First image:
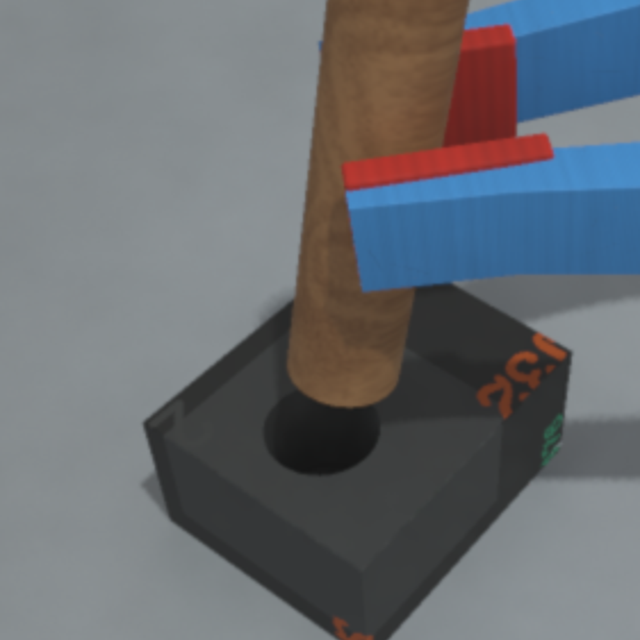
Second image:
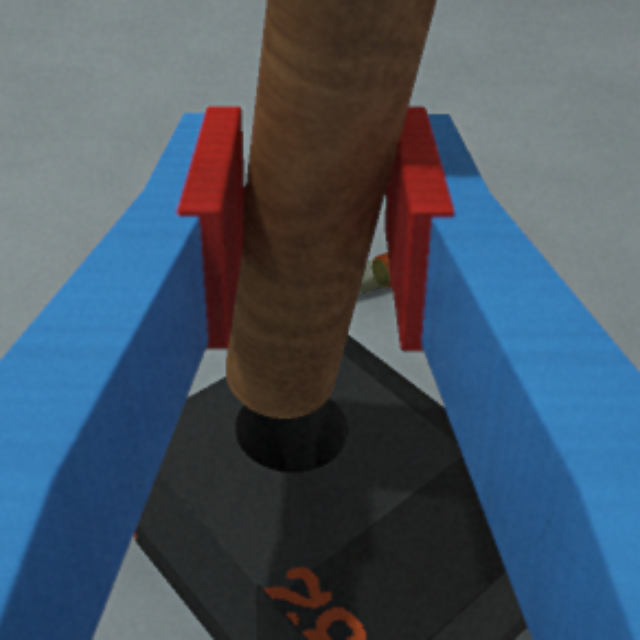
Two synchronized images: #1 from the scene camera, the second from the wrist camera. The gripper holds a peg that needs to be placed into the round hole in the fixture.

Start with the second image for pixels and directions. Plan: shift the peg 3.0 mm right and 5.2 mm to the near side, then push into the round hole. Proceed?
No. That move goes the wrong way. Tilt the peg's rear end 5° left and 10° to the far side, pivoting on its bottom. Shift the peg 3.0 mm right and 5.2 mm to the far side. Then guide it straight in.
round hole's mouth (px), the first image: (322, 428)
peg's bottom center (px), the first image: (342, 375)
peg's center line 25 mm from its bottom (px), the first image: (356, 281)
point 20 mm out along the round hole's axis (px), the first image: (315, 370)
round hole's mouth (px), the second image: (291, 427)
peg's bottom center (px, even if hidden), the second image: (279, 376)
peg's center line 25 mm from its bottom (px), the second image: (294, 298)
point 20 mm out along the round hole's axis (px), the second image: (294, 362)
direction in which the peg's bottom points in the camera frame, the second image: [-0.12, 0.71, 0.69]
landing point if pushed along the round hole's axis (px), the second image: (277, 444)
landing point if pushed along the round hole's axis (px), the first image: (347, 436)
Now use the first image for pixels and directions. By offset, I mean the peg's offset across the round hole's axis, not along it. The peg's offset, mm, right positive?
5.3 mm
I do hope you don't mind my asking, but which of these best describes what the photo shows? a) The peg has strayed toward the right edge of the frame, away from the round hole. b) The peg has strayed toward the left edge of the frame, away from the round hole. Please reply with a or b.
a
